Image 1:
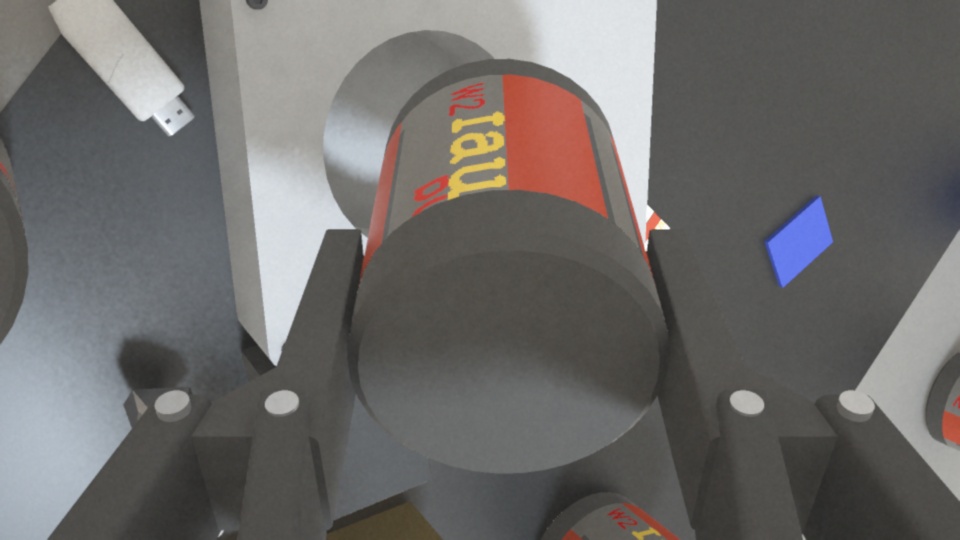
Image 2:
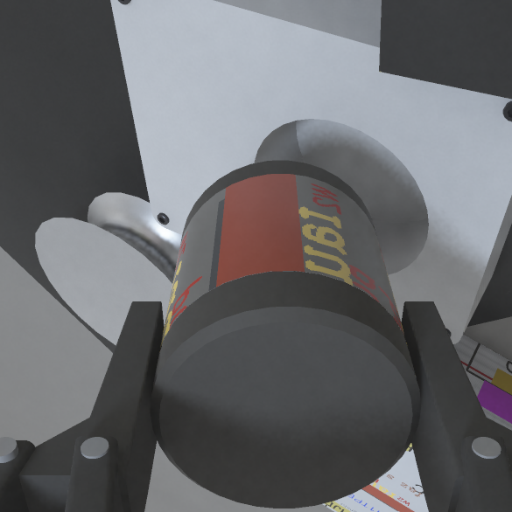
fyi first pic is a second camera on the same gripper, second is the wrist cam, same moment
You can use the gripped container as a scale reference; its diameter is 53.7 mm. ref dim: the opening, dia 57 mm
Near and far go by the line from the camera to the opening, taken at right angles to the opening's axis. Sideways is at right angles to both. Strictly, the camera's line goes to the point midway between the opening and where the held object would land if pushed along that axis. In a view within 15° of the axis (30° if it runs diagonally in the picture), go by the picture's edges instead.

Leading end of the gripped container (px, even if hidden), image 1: (500, 164)
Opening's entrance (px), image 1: (429, 145)
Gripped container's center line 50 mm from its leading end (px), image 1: (505, 296)
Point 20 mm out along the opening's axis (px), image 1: (467, 158)
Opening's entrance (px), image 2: (336, 204)
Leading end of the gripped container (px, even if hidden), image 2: (278, 249)
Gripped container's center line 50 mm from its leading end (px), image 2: (282, 359)
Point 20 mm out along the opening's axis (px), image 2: (305, 247)
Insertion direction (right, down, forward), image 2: [0.50, -0.70, 0.51]
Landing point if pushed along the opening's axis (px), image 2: (319, 194)
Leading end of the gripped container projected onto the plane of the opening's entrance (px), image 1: (449, 148)
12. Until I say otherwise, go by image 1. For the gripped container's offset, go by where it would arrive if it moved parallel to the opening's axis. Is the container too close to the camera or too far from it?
Too far
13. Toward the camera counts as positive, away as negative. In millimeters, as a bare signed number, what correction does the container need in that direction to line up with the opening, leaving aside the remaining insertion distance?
5.8
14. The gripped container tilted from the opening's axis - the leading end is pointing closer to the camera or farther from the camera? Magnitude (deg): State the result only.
Farther, 22 deg
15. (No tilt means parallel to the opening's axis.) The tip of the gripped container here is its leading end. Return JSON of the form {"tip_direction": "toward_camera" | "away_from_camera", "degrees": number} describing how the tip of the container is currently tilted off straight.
{"tip_direction": "away_from_camera", "degrees": 22}
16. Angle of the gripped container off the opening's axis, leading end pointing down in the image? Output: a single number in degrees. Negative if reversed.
-27
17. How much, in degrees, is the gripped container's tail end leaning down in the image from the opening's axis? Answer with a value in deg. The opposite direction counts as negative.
+27
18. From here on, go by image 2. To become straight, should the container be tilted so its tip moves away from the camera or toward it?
It should be tilted so its tip moves toward the camera.
